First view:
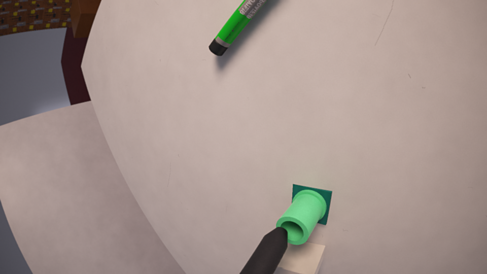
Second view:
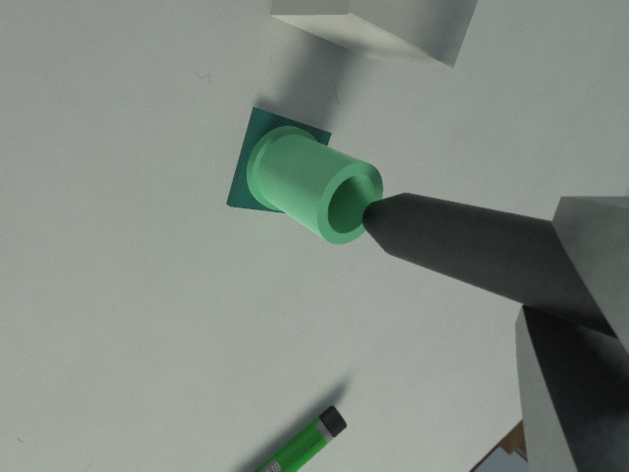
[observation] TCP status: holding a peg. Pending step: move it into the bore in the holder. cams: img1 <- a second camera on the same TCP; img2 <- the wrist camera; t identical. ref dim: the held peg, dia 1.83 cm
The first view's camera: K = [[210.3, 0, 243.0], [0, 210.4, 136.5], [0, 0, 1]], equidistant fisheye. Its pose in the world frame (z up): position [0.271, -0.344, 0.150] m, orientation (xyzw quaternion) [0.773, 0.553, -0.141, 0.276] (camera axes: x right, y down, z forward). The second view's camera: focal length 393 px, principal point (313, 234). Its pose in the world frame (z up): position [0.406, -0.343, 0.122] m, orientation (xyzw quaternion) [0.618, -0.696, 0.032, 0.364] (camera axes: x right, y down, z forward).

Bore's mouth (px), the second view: (351, 204)
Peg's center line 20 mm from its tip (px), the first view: (269, 252)
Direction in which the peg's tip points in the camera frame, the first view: [0.50, -0.44, 0.74]
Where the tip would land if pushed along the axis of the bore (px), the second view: (363, 211)
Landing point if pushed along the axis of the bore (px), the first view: (284, 227)
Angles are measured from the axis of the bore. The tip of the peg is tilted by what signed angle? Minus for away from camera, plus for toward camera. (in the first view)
+8°
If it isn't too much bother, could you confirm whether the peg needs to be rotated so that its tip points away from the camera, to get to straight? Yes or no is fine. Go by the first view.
Yes
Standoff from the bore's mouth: 5 mm
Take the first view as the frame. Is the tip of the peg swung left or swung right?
It's swung left.
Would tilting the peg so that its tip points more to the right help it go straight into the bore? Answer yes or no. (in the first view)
yes
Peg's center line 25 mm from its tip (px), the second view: (443, 236)
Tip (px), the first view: (281, 231)
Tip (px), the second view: (373, 216)
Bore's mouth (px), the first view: (291, 231)
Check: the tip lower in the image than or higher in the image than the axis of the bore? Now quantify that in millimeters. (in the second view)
0 mm
